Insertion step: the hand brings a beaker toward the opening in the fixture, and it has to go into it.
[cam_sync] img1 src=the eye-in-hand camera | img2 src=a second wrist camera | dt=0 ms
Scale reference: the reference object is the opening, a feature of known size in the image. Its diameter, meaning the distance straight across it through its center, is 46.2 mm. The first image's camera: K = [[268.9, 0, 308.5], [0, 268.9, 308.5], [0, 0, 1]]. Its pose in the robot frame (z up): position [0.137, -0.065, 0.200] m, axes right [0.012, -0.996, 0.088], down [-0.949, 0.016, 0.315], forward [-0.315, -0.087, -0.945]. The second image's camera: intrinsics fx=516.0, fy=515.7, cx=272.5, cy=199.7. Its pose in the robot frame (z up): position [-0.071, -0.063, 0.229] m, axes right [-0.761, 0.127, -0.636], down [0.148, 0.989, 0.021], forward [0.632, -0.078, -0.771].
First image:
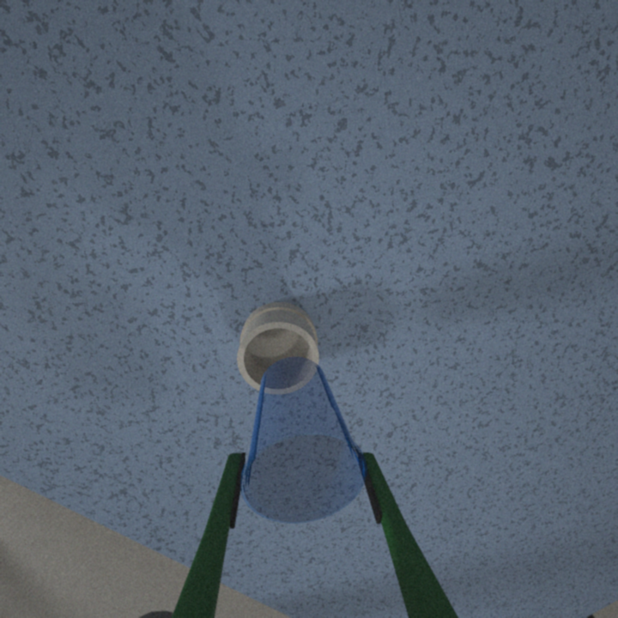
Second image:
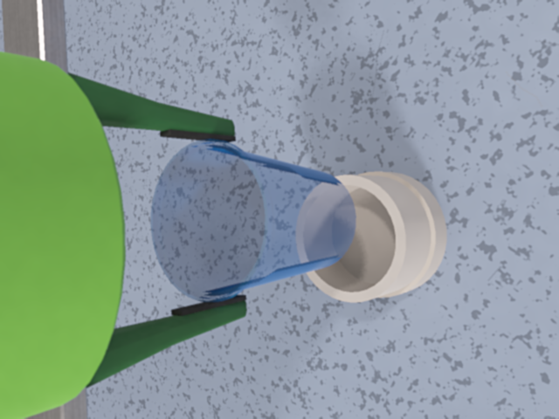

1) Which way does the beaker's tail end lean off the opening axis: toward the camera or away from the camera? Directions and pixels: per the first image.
Away
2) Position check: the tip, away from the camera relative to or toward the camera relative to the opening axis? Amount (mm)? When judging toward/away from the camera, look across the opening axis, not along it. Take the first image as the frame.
Away, 2.1 mm
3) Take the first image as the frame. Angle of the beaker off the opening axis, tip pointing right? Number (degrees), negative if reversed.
-2
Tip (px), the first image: (293, 385)
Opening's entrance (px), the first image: (278, 360)
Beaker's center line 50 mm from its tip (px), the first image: (302, 459)
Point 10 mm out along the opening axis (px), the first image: (278, 367)
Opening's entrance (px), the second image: (346, 238)
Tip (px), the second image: (312, 219)
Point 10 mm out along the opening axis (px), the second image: (333, 240)
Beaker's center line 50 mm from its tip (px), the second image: (225, 220)
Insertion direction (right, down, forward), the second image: [0.64, -0.02, 0.77]
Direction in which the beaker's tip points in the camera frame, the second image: [0.61, 0.03, 0.80]
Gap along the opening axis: 26.3 mm
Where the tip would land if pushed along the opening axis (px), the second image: (347, 216)
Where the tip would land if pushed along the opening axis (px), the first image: (292, 362)
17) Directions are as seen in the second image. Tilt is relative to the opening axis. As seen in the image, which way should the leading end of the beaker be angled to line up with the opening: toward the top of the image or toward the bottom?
top
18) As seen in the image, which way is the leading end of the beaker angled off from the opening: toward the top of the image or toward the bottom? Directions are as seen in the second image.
bottom
